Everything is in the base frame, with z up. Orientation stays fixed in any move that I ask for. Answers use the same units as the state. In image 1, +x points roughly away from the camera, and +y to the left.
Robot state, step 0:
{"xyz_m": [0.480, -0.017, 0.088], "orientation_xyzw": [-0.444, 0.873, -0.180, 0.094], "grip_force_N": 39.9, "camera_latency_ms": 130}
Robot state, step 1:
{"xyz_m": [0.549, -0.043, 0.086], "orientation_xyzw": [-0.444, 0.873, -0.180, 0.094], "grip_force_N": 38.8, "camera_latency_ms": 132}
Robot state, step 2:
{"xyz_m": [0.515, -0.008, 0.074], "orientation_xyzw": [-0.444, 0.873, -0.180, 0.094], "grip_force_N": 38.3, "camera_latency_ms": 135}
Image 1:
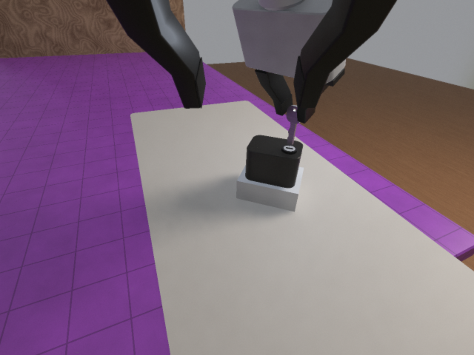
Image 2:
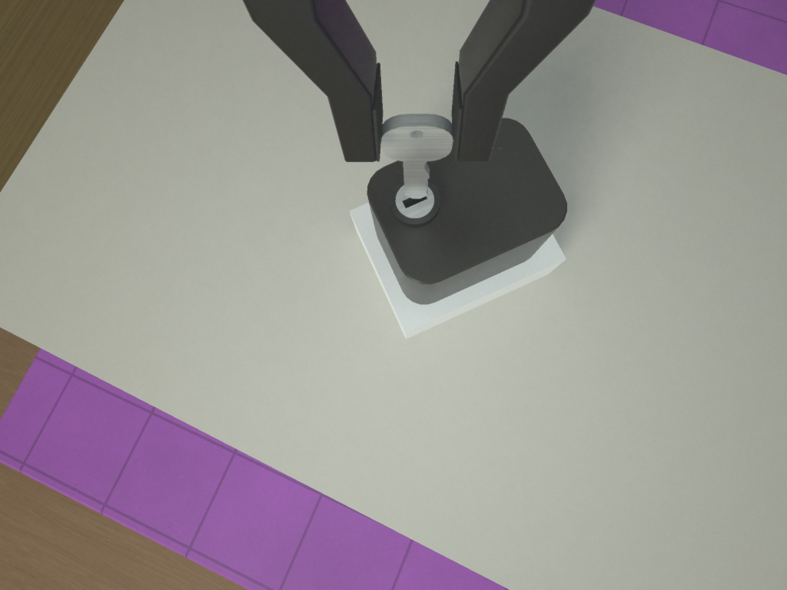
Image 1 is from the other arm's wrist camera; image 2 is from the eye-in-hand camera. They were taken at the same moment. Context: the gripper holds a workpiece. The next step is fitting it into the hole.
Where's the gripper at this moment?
[0.515, -0.008, 0.074]
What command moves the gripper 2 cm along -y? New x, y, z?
[0.515, -0.028, 0.074]
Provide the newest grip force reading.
38.3 N
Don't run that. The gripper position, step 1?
[0.549, -0.043, 0.086]
